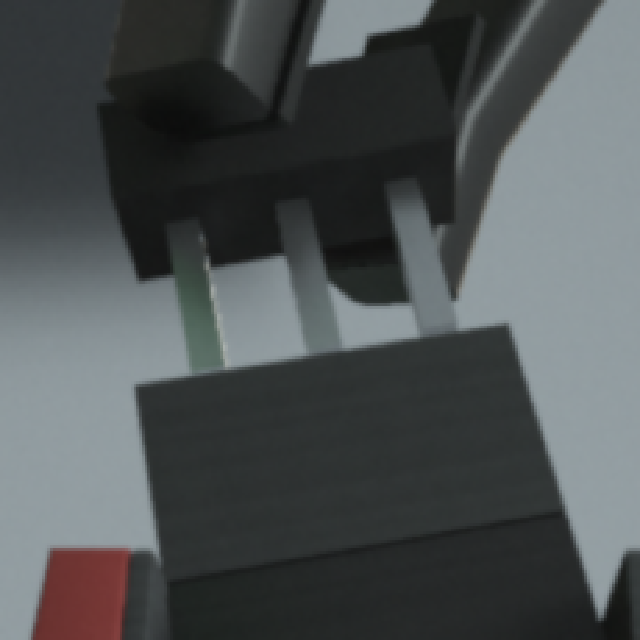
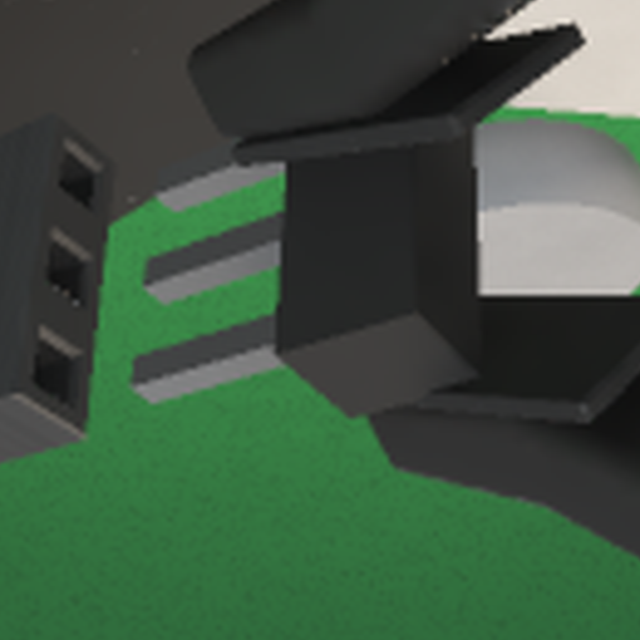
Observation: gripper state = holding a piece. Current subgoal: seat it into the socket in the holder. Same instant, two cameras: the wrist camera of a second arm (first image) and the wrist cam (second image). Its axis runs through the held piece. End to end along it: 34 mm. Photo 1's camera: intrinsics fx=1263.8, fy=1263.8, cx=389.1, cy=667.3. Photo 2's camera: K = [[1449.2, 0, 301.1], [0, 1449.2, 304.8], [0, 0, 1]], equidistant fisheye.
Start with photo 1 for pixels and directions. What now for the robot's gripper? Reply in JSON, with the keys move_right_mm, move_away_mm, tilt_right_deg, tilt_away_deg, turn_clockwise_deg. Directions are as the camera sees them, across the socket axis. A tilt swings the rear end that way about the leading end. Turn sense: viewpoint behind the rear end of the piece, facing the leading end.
{"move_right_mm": -0.8, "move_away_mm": -5.2, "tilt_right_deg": 0, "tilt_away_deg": 0, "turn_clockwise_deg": -2}

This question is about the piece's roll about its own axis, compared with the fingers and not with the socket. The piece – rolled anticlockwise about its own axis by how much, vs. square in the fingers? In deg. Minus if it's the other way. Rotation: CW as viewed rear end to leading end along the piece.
31

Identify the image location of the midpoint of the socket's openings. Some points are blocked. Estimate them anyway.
(325, 388)

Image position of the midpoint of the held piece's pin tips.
(326, 358)

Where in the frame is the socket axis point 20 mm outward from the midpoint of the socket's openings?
(290, 232)

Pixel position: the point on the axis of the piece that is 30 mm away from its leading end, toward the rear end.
(278, 147)

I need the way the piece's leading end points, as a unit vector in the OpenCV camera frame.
[0.20, 0.89, -0.41]

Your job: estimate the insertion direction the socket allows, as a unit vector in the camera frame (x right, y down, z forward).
[0.20, 0.89, -0.41]

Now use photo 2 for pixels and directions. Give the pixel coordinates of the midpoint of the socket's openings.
(70, 268)

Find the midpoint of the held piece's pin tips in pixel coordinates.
(155, 281)

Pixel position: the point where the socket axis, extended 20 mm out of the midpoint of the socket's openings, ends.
(224, 212)

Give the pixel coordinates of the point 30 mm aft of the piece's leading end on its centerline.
(406, 195)

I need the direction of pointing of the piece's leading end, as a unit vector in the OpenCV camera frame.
[-0.84, 0.26, 0.47]

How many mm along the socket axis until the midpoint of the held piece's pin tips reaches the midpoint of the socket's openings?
8 mm

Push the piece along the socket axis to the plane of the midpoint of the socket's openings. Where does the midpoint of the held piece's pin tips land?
(100, 300)

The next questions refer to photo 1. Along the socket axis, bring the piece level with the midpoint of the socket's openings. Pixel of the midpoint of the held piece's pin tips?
(340, 417)

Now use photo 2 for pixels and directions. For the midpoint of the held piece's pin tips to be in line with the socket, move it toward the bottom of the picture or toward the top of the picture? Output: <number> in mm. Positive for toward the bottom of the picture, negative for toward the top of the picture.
-4
